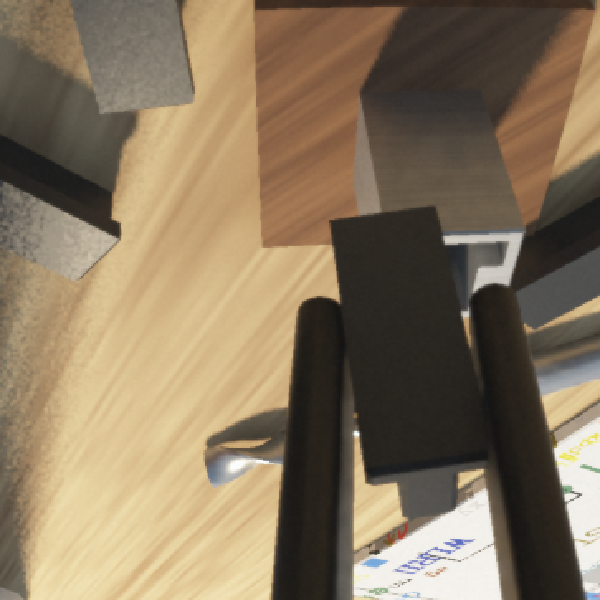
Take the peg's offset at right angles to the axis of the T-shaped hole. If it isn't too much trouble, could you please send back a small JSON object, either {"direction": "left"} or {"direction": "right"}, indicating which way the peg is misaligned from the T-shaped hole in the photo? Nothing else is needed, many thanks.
{"direction": "left"}

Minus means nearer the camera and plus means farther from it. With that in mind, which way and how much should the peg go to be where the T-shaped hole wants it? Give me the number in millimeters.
+10.3 mm

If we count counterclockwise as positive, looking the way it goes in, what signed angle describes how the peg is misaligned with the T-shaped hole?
7°
